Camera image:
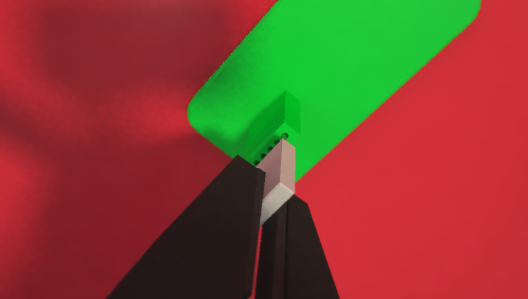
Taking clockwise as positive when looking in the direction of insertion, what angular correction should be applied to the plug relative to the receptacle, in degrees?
3°

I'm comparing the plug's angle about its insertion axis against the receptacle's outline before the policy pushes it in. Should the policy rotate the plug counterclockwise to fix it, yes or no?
No.
